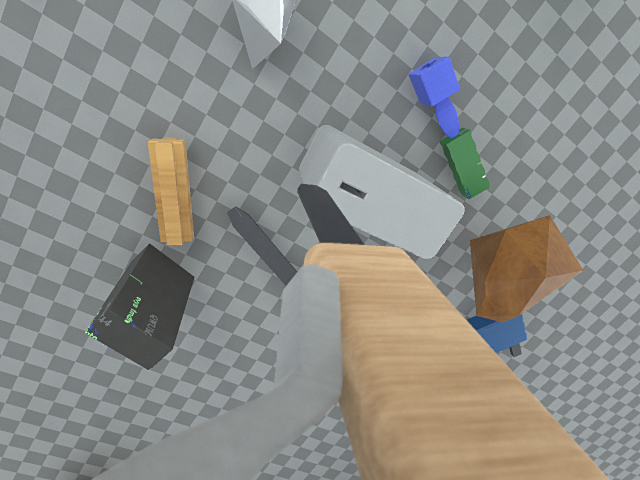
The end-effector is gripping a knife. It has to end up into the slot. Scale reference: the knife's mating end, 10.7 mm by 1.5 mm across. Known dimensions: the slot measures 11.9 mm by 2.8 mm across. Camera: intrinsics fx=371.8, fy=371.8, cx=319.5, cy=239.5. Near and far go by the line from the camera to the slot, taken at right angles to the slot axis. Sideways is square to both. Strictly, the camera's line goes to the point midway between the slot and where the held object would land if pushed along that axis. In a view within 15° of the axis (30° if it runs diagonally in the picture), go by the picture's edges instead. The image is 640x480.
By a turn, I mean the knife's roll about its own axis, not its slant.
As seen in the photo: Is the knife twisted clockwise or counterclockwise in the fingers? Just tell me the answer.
Counterclockwise
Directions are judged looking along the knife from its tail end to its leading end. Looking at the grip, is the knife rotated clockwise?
No
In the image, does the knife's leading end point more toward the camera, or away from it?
Away
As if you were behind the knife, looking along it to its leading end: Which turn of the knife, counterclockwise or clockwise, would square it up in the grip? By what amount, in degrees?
20 degrees clockwise
